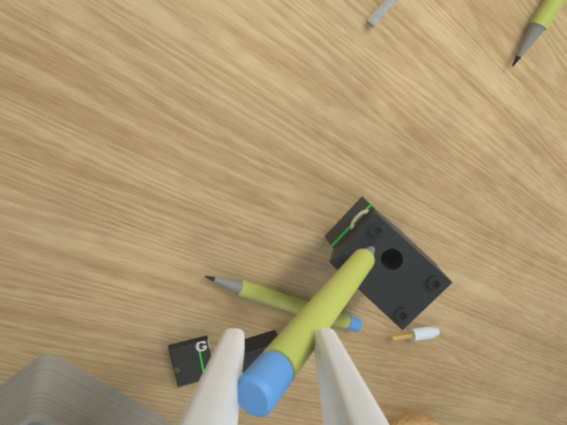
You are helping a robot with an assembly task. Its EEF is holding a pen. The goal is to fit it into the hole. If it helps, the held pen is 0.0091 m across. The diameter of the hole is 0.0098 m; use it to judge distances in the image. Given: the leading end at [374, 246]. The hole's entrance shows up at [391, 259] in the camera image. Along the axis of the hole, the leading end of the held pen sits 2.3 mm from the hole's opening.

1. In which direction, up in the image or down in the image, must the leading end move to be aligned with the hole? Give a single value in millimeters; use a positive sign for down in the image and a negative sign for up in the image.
6

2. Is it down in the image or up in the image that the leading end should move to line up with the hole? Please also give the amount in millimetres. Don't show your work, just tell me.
down, 6 mm

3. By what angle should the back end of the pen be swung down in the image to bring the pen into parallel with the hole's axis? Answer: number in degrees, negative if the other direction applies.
-6

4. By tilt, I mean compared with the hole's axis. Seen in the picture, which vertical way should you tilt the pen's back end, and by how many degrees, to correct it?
Up, 6°

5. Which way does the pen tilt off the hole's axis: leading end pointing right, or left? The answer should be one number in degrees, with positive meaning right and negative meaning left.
14

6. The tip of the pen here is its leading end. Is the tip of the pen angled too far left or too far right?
Too far right
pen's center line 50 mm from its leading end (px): [344, 283]
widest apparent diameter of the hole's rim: 22 px
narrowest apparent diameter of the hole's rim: 21 px
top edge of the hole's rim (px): [392, 248]
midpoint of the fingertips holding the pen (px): [279, 340]
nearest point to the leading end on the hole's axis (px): [392, 260]
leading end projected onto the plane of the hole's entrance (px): [373, 245]
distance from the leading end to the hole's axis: 10 mm
